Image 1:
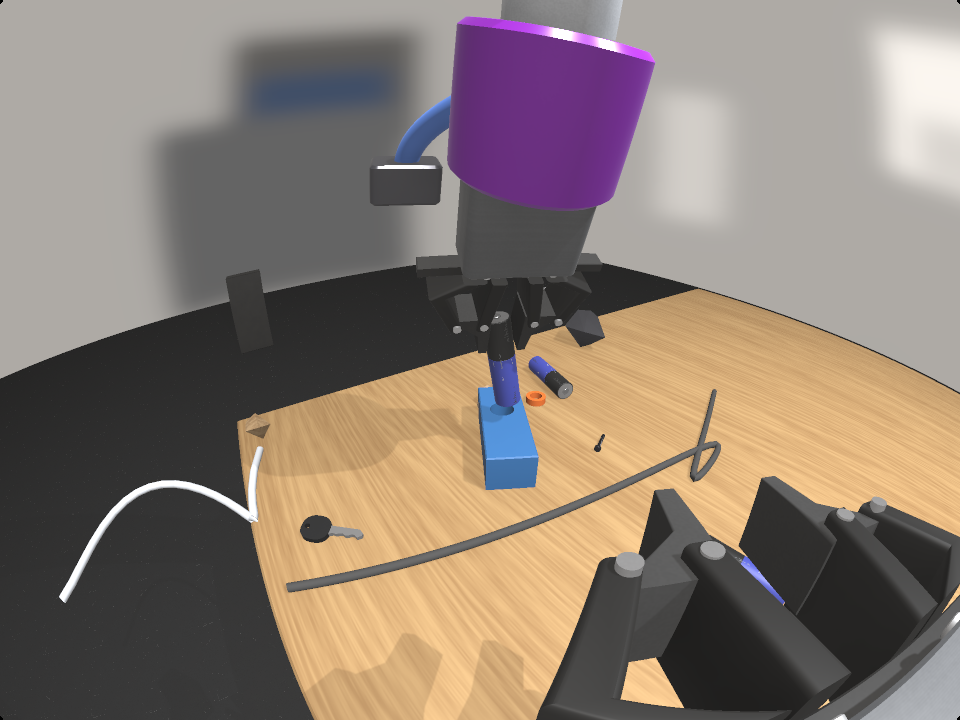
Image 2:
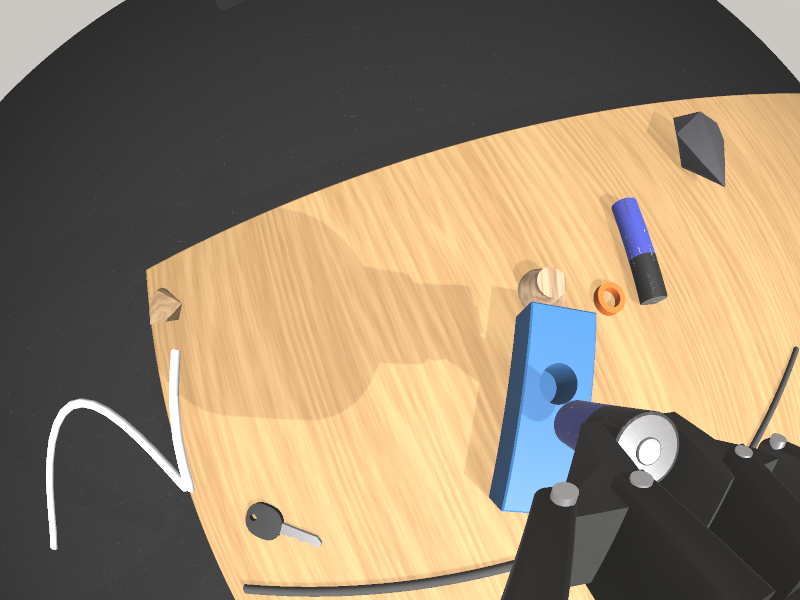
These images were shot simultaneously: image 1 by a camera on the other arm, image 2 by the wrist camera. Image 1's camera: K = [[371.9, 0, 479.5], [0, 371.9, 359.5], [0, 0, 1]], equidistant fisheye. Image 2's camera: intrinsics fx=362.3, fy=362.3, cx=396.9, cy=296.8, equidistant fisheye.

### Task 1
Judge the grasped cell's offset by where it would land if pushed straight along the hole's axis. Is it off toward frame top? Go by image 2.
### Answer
No
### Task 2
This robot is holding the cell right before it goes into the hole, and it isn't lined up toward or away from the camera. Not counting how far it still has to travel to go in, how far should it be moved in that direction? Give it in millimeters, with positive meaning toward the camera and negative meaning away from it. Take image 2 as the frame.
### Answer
-1.4 mm
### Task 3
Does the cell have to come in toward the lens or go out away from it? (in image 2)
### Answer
out
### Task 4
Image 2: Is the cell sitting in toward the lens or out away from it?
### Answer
in
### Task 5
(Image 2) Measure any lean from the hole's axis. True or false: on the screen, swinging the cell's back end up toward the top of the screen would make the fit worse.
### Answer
False
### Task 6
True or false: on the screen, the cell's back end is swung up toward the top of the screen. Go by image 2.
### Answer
False
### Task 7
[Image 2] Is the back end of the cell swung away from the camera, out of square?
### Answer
No
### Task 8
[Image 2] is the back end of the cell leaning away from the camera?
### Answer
no
